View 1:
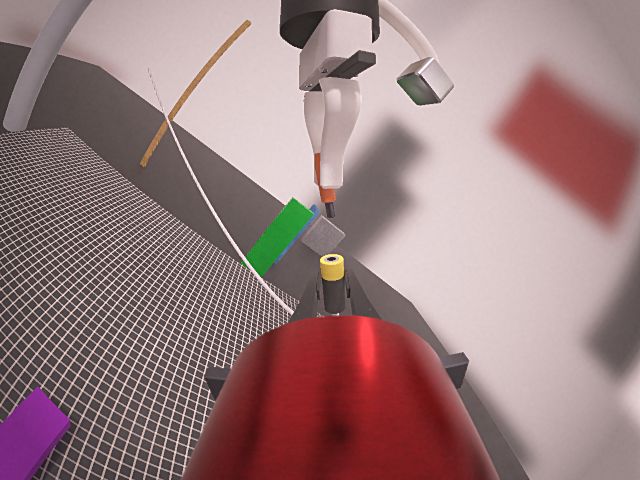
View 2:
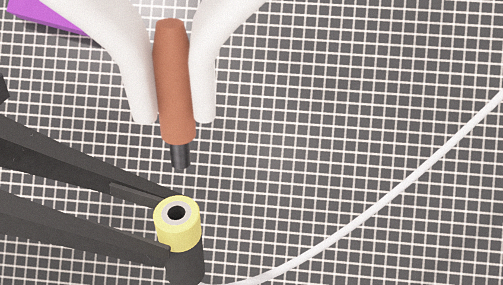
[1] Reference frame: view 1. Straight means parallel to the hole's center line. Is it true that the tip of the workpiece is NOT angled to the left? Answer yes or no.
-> yes
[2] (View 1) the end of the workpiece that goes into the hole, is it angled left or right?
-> right
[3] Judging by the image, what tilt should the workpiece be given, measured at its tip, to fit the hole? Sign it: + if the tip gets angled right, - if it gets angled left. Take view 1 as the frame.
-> -6°
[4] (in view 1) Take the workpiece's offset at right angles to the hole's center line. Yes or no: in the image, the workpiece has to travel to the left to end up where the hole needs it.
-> Yes
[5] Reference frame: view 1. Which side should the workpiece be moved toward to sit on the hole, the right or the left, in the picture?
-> left
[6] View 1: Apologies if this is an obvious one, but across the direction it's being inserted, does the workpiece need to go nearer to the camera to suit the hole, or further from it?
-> nearer
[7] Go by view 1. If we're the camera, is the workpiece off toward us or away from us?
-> away from us
